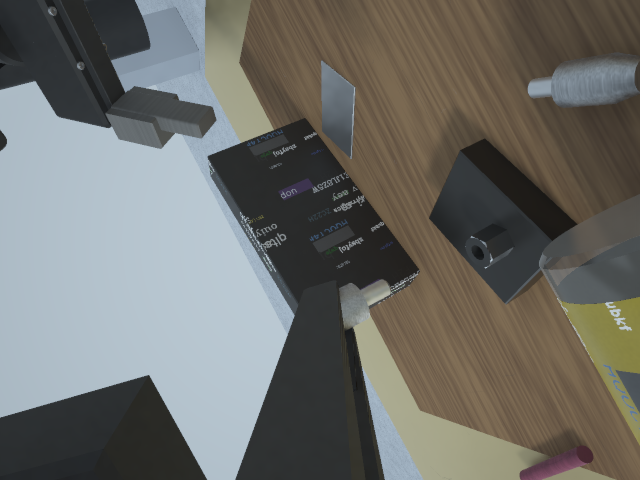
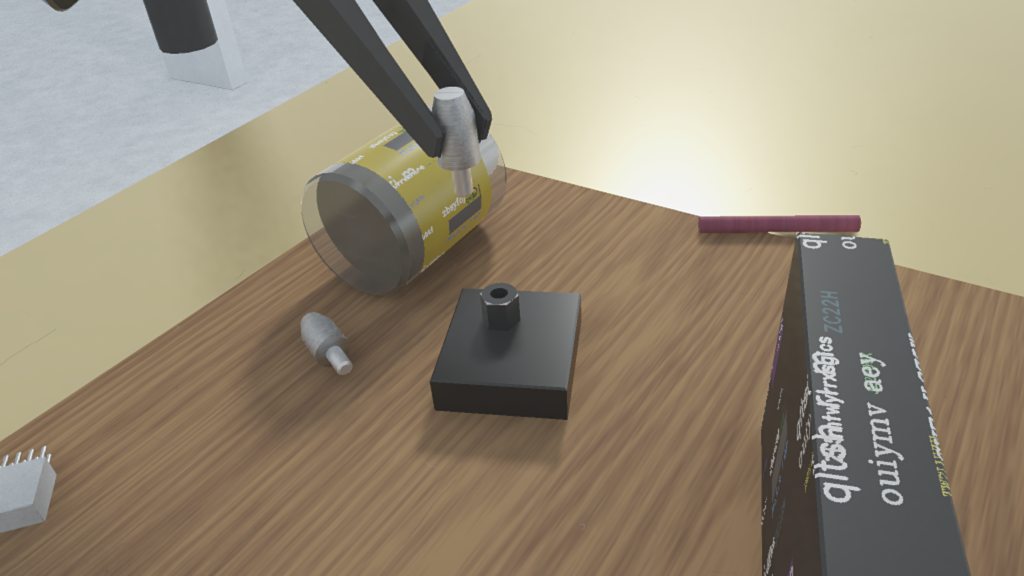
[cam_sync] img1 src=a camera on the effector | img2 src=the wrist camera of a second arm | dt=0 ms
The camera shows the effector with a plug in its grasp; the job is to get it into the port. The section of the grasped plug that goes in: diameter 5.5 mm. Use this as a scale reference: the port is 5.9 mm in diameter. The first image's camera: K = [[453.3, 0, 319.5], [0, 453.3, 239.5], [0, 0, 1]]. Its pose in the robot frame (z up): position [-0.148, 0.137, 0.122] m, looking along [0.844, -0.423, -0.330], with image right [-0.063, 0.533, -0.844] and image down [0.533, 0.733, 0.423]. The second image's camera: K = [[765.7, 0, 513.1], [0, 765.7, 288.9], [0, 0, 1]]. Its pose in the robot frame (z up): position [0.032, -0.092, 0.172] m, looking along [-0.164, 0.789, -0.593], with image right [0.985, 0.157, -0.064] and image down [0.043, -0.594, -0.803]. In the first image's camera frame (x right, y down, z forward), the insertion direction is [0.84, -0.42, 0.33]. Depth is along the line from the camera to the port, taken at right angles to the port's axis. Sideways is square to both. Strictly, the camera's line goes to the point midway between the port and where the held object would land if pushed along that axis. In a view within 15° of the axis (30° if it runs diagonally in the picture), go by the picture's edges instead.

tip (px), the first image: [387, 286]
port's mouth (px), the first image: [477, 252]
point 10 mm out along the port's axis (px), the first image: [456, 265]
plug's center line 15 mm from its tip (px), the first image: [347, 306]
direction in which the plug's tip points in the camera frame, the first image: [0.86, -0.38, 0.34]
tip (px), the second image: [464, 193]
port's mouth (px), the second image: [499, 293]
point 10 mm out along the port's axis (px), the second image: [496, 268]
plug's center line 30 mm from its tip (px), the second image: [449, 97]
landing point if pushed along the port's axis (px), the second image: [476, 299]
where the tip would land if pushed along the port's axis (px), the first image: [477, 234]
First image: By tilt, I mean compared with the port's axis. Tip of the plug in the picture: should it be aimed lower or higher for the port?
higher
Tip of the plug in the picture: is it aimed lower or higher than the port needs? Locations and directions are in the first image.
lower
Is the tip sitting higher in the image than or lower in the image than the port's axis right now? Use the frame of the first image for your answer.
higher
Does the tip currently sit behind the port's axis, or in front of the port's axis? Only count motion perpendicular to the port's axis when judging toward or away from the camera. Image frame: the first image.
in front
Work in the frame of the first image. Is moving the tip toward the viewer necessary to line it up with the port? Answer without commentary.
no
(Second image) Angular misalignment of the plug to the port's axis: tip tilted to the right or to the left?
right
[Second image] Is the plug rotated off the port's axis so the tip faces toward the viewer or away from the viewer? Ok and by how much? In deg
away, 1.6°
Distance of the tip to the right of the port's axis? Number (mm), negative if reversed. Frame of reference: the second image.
-7
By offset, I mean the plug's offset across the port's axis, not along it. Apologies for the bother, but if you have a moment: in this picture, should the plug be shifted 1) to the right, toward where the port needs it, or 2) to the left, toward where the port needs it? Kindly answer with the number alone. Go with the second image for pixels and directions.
1
